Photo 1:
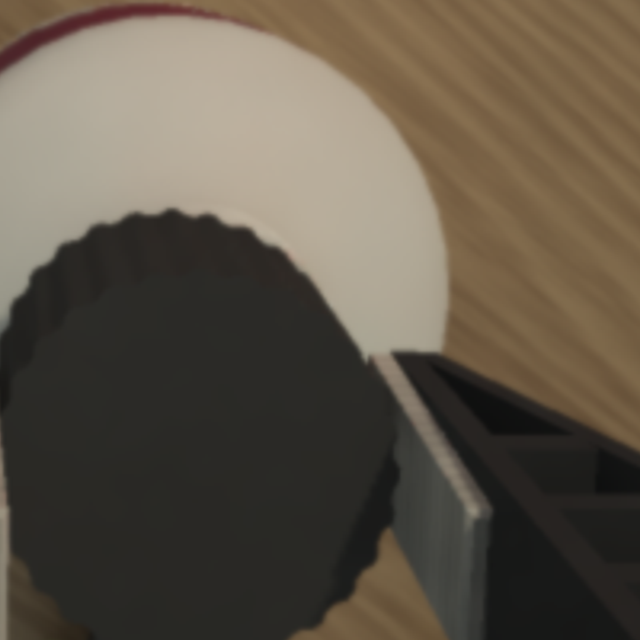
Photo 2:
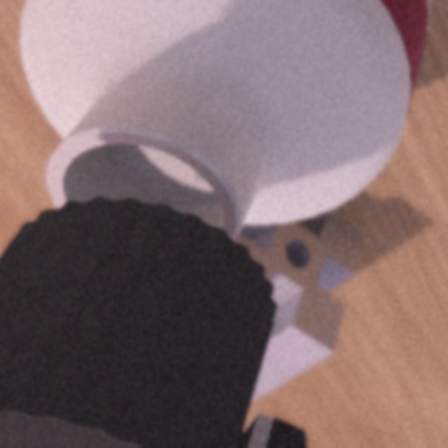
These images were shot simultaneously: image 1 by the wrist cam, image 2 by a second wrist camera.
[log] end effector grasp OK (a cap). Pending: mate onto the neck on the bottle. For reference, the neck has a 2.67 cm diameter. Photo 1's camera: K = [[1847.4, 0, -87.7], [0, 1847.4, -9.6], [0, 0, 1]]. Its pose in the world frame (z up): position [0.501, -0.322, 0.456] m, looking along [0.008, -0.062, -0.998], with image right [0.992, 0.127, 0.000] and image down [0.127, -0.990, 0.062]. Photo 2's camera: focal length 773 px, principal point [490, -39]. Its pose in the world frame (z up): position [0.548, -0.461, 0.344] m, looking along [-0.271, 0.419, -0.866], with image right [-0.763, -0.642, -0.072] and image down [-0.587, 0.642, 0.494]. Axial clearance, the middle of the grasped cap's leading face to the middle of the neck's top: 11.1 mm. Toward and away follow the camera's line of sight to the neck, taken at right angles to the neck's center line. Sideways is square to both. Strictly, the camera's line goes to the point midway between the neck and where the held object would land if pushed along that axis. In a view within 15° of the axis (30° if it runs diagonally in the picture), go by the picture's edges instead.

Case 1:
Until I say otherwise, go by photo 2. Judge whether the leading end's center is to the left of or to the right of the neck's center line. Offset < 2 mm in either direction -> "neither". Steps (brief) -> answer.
Leading end at [143, 291], neck at [143, 204]
Gap along the axis ≈ 11.1 mm
Pushed straight on, it lands at [180, 222]
Its miss has a component of 41.9 px to the right
Scale that way ≈ 7.52 px/mm
Offset = 41.9 / 7.52 = 5.6 mm
Answer: right
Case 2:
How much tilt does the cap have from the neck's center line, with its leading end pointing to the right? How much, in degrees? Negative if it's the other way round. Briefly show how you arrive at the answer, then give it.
Leading end at [143, 291]
10 mm back along its center line: [107, 368]
If it were straight, that would be at [103, 367]
The difference has a component of 4.3 px to the right
At about 9.01 px/mm, that's 4.3 / 9.01 = 0.5 mm
Its rear end leans asin(0.5 / 10) = 3° that way, so its leading end points to the left
Answer: -3
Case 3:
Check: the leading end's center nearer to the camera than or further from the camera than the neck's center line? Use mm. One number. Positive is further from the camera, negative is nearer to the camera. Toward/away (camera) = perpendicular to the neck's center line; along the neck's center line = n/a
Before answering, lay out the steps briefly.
Photo 2: leading end at [143, 291], neck at [143, 204]
Photo 1: leading end at [168, 381], neck at [208, 352]
Let g be the gap along the axis, d the offset away from photo 2's camera, and s the offset to the right in photo 2
s ≈ 5.6 mm
In photo 2 it looks 8.9 mm out along the axis: 0.8 g + 0.6 d - 0.02 s = 8.9
In photo 1 it looks 0.4 mm out along the axis: 0.29 g - 0.82 d - 0.48 s = 0.4
Solving: g = 11.1 mm, d = 0.2 mm
Answer: 0.2
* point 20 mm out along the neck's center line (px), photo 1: [243, 409]
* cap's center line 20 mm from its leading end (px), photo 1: [189, 452]
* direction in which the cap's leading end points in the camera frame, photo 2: [0.02, -0.50, 0.87]
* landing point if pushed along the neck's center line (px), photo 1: [153, 351]
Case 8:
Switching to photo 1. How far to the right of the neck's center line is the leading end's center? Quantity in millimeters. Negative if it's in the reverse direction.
-4.8
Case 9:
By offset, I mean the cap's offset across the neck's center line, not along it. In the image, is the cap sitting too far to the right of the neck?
No
